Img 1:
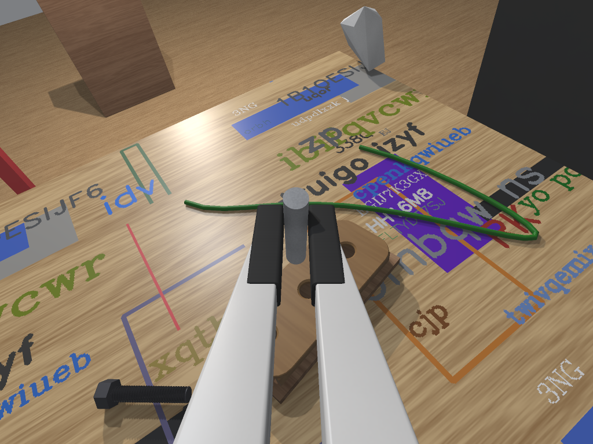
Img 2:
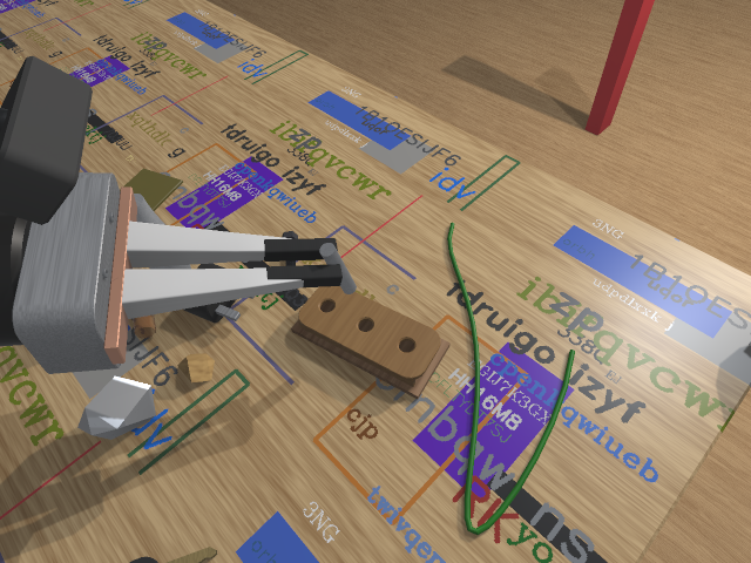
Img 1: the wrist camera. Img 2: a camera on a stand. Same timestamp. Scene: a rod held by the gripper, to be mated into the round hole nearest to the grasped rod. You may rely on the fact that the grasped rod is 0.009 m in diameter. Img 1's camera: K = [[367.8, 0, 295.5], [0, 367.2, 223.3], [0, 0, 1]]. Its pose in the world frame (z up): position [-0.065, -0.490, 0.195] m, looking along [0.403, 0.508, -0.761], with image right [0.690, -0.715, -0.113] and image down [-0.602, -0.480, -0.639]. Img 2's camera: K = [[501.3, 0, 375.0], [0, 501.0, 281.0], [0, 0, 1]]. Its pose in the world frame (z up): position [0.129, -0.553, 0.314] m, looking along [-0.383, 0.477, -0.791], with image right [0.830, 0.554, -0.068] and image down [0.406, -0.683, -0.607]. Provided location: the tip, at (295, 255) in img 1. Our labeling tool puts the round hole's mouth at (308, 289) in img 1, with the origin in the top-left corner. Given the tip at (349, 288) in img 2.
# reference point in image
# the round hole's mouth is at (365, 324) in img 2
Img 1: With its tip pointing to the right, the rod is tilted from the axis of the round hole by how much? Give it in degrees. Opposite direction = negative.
-4.8
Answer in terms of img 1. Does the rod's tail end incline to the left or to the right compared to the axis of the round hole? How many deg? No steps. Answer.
Right, 4.8°
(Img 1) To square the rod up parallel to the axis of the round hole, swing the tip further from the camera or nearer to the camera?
Nearer
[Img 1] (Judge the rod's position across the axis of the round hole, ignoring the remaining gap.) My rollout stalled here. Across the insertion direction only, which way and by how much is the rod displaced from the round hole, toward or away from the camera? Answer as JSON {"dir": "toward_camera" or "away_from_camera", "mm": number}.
{"dir": "toward_camera", "mm": 6}
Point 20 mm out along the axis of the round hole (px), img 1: (305, 269)
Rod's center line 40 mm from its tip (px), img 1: (295, 208)
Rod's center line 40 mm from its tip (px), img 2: (330, 255)
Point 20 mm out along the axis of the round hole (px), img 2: (362, 308)
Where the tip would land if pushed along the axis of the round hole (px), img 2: (356, 323)
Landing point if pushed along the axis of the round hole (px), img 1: (304, 299)
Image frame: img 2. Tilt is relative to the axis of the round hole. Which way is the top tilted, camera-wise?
Toward the camera.
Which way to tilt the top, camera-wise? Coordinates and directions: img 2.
Away from the camera.
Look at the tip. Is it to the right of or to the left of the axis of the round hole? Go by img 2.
Left
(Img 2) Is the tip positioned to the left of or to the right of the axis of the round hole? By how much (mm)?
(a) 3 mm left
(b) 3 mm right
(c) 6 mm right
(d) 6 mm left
d
